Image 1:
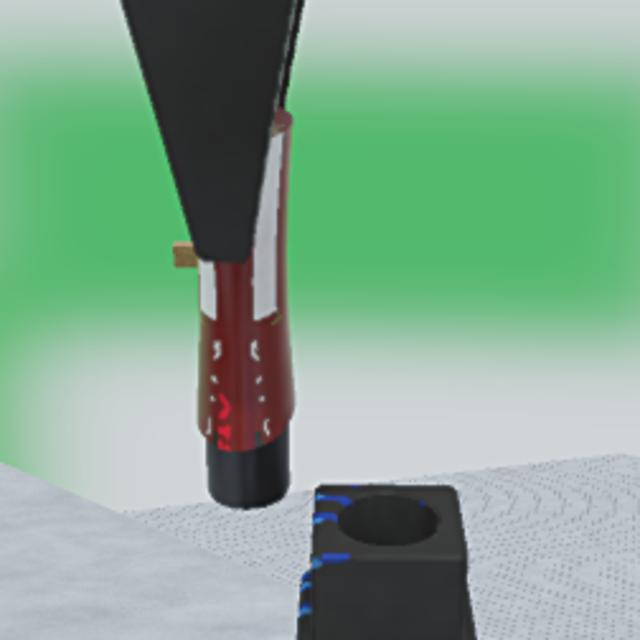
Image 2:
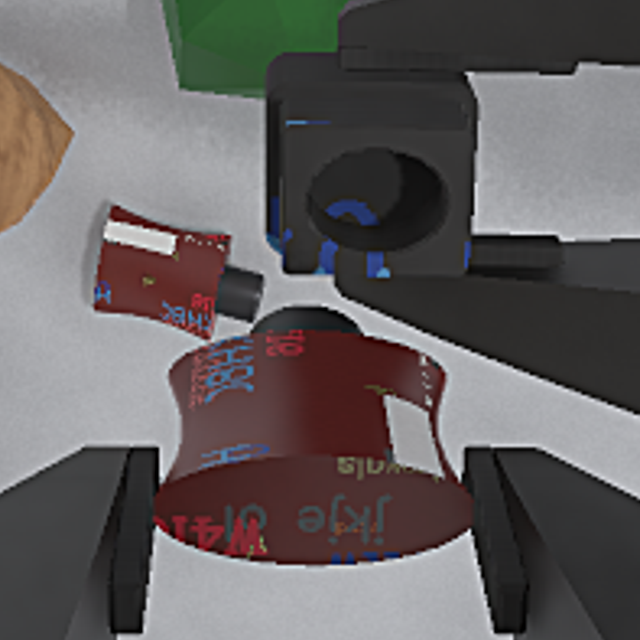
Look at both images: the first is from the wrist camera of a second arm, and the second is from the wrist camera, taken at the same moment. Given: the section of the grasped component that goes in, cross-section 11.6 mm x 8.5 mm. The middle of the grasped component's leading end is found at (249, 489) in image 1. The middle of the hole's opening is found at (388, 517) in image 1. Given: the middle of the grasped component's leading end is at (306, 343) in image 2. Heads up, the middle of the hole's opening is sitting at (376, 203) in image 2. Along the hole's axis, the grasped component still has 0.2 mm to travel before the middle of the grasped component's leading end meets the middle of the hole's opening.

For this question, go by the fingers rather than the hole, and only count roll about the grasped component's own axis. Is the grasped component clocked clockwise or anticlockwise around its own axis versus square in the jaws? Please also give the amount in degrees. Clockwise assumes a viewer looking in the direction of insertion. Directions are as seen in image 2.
0°

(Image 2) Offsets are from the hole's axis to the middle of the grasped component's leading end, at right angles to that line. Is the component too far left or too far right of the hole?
left

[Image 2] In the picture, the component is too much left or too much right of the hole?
Too much left

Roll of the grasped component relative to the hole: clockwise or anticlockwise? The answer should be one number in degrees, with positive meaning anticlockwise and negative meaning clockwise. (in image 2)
0

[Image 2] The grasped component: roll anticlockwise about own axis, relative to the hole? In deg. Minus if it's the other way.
0

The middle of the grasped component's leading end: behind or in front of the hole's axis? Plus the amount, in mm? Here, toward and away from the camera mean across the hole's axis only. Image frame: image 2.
13.2 mm behind

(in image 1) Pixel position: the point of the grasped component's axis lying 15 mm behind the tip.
(245, 346)

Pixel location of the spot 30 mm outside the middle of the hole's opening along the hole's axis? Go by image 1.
(395, 206)

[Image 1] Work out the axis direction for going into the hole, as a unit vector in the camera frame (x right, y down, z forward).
[-0.02, 0.89, 0.46]

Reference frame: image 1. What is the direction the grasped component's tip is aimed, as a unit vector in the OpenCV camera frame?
[-0.02, 0.89, 0.46]

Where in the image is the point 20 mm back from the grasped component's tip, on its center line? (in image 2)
(310, 428)

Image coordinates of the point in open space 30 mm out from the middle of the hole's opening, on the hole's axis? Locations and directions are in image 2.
(398, 316)

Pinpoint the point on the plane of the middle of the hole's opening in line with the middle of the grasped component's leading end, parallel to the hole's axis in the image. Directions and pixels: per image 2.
(306, 342)

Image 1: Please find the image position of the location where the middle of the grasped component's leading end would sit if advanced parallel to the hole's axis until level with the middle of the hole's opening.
(249, 490)

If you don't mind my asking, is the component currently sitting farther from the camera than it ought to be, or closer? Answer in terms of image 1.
farther

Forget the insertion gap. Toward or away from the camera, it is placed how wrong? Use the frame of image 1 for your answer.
Too far away from the camera
